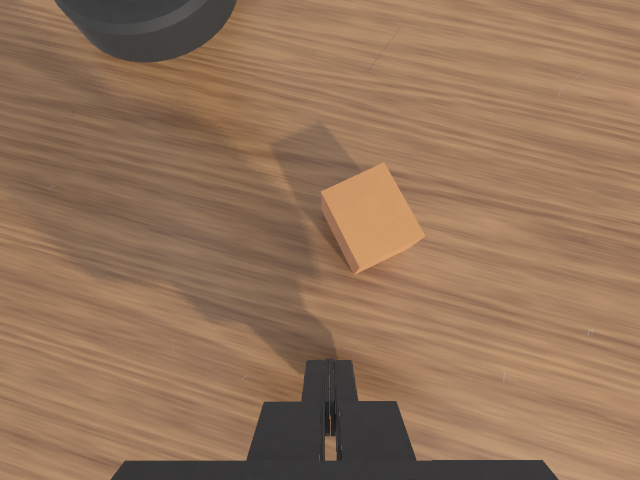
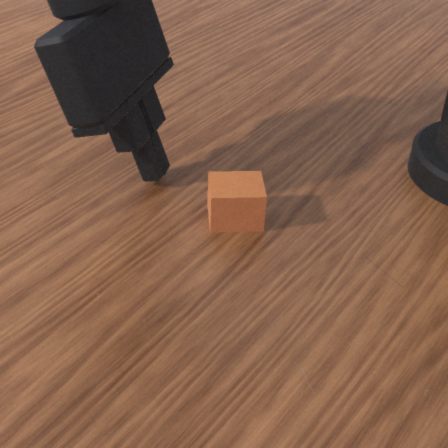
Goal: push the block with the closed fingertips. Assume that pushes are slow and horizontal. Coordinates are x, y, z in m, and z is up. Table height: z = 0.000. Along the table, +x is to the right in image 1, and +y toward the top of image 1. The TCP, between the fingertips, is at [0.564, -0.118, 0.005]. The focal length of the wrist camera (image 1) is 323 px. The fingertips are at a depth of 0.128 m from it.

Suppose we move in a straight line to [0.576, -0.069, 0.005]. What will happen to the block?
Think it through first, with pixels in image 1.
The push goes from [329, 372] to [356, 250].
In image 1, it goes mostly up.
The center of mass is at [368, 222]. Projected to the push's height, it's at [365, 226].
The push's line passes through the center of mass.
Pushing up, through the center of mass, slides it with almost no turn.
Answer: It slides along with almost no turn.
